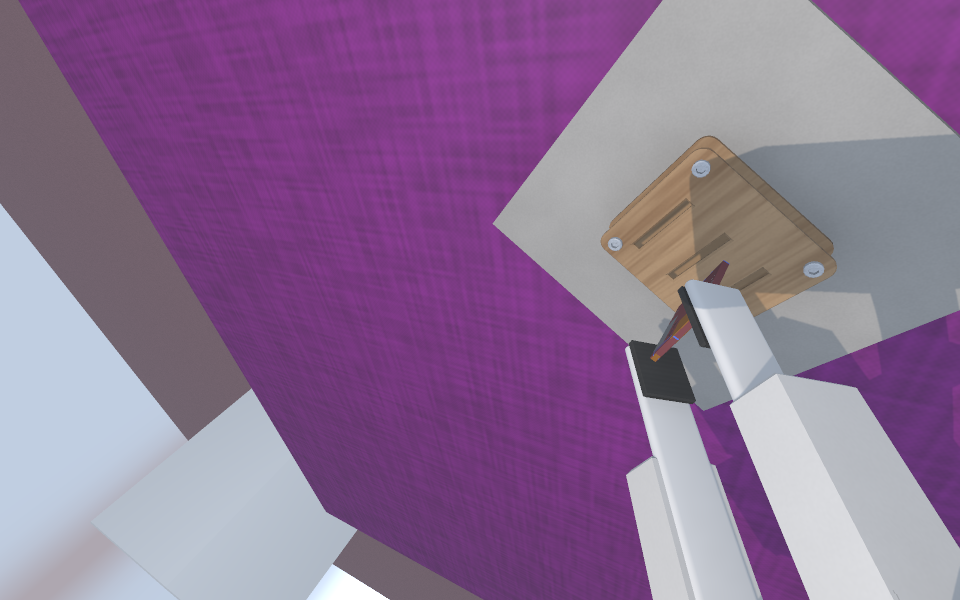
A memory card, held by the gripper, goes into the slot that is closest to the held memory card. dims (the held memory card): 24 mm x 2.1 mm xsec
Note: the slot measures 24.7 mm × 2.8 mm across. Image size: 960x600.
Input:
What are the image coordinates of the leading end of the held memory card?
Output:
(702, 285)

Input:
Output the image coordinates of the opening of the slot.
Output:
(697, 259)

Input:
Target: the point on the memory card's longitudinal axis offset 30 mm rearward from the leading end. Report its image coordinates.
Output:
(677, 335)

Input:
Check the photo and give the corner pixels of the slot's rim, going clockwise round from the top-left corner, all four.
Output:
(667, 275), (724, 235), (730, 240), (673, 280)

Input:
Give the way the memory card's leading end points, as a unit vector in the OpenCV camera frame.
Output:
[0.58, -0.50, 0.64]

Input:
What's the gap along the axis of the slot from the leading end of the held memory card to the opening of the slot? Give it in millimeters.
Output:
11.5 mm

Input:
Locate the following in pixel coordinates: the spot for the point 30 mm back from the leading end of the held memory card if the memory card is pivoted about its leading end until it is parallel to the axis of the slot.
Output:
(690, 340)

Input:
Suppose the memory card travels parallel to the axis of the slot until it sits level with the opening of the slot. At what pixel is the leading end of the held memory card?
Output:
(706, 269)

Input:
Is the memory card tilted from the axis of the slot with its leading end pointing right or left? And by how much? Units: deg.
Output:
Right, 7°

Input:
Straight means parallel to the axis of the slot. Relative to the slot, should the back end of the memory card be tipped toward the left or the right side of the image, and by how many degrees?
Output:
Toward the right side, 7 degrees

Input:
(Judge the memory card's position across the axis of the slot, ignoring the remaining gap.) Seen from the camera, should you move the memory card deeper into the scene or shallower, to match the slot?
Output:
Shallower

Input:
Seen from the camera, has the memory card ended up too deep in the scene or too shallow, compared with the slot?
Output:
Too deep

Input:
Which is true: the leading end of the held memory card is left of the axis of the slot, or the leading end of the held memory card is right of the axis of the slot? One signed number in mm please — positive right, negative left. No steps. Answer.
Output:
3.8

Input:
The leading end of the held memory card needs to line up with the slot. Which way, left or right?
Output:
Left

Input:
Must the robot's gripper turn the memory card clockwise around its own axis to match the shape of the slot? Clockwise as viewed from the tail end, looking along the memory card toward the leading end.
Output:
Yes

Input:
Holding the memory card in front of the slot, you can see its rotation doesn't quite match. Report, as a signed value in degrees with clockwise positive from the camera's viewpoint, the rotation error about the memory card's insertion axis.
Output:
-13 degrees
